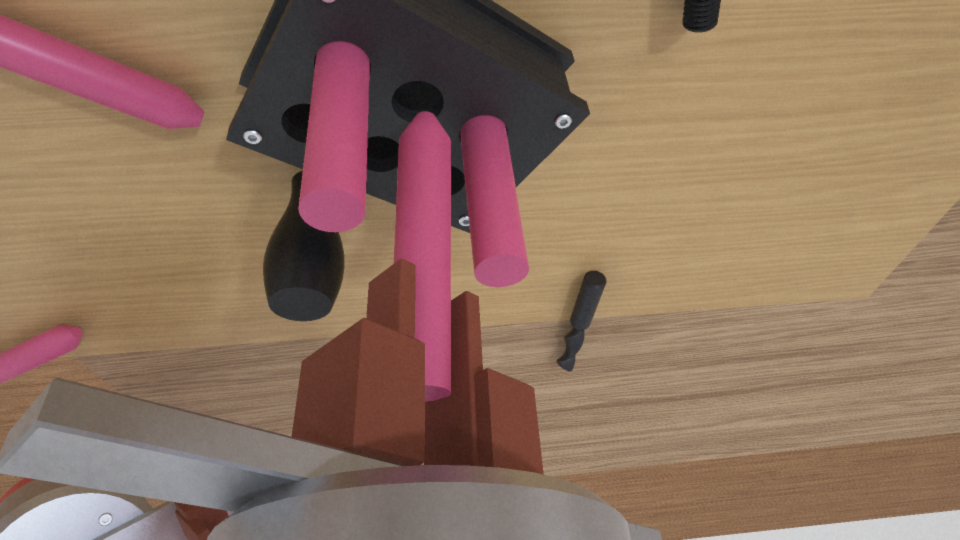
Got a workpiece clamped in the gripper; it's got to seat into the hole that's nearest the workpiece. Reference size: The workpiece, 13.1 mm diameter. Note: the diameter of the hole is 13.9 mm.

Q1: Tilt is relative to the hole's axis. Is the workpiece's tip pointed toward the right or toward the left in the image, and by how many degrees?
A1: Toward the right, 3°
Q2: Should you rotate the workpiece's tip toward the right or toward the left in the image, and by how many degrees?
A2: Toward the left, 3°
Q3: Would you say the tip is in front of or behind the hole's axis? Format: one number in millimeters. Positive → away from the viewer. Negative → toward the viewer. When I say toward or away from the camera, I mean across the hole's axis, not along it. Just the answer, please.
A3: -0.4
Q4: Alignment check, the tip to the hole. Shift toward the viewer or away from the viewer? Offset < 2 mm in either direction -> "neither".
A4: neither
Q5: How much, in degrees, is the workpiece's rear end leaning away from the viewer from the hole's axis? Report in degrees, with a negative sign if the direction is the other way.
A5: 10
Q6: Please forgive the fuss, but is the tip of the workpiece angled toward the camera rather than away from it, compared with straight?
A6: Yes
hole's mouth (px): [417, 102]
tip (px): [425, 118]
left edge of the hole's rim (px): [391, 103]
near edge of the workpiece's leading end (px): [425, 111]
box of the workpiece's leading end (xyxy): [415, 111, 435, 124]
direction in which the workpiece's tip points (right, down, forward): [-0.02, -0.90, 0.44]
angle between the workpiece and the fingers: 10 deg
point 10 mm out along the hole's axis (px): [418, 127]
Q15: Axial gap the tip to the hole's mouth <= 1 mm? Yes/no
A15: no
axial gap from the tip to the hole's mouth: 6.8 mm
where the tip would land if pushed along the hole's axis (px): [424, 101]
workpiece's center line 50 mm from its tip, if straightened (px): [433, 273]
